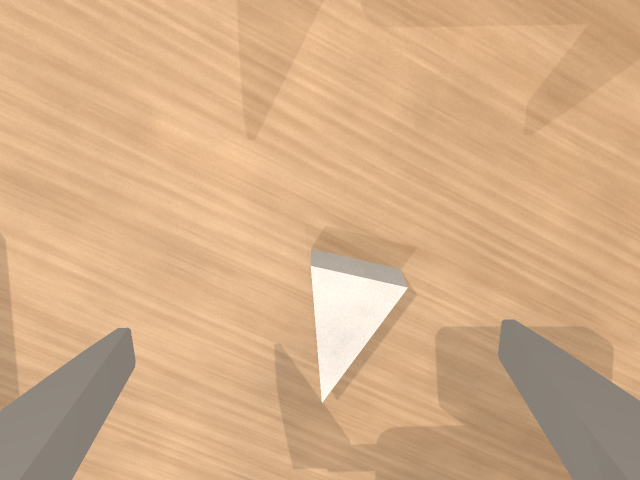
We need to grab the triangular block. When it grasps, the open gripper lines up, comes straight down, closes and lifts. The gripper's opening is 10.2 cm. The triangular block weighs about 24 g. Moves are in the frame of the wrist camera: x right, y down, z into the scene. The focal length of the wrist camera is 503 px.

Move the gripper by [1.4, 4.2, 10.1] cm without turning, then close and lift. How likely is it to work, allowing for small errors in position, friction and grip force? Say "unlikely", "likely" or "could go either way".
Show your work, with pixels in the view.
Open fingertips: [242, 388] and [454, 383]
Their height above the table: 0.6 cm
Way in: clear.
The fingers overlap it by 1.4 cm from their tips.
Width at the pads: 0.3 cm
Once gripped, the pads press on it about 20° from head-on.
Weight: about 24 g
Center of mass: [344, 310], 4.0 cm horizontally from the middle of where it's gripped
The pads can hold that.
Answer: likely

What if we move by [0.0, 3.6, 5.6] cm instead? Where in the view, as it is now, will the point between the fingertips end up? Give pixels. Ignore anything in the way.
[318, 404]

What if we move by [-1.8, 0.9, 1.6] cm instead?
[259, 361]
